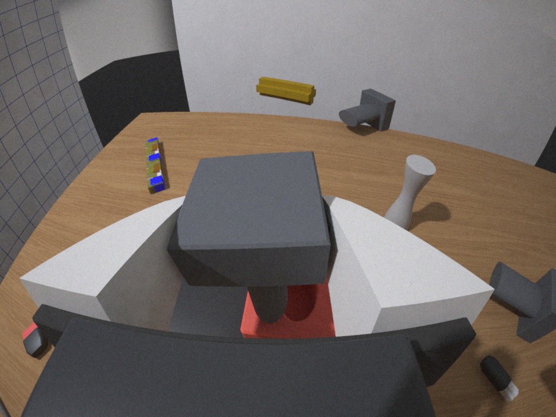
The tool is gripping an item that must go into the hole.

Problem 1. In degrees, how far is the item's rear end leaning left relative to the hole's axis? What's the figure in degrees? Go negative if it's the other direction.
4

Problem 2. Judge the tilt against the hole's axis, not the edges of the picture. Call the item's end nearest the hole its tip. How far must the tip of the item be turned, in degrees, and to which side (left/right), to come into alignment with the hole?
4 degrees, left

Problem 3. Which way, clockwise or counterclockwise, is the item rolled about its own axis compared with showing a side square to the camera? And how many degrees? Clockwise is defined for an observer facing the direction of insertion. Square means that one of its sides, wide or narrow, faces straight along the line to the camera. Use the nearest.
clockwise, 11°

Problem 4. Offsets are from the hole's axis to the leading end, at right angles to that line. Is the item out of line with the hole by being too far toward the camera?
Yes

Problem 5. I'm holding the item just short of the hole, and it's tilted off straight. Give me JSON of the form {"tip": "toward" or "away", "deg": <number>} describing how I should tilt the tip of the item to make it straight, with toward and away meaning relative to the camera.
{"tip": "away", "deg": 3}

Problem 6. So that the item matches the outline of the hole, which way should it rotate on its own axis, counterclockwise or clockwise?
clockwise

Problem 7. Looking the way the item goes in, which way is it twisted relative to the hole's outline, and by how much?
Counterclockwise, 7°
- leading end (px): [270, 295]
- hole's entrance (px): [298, 291]
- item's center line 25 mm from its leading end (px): [265, 272]
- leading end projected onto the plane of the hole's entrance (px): [270, 297]
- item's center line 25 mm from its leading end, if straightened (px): [268, 275]
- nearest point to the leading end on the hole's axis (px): [298, 289]
